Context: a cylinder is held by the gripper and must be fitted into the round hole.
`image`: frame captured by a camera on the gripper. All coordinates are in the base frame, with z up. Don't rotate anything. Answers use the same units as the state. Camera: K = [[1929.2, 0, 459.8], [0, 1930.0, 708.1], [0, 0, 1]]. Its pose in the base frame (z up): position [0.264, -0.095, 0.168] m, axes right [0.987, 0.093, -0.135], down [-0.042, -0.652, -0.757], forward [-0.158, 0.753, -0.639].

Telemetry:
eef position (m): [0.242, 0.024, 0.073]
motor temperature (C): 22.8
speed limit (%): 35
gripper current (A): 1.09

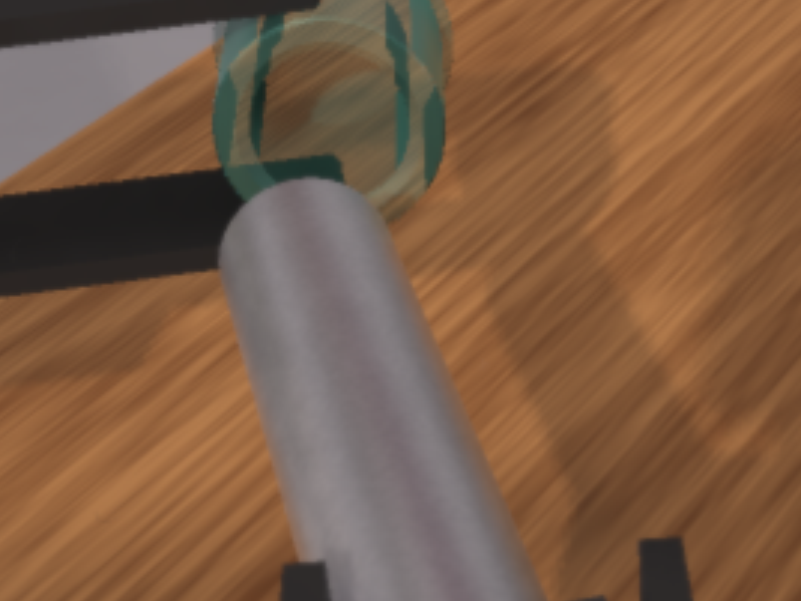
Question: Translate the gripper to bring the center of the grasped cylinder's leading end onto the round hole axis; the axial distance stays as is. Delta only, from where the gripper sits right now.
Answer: [0.002, 0.000, 0.000]
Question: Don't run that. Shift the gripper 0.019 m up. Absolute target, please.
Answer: [0.242, 0.024, 0.092]
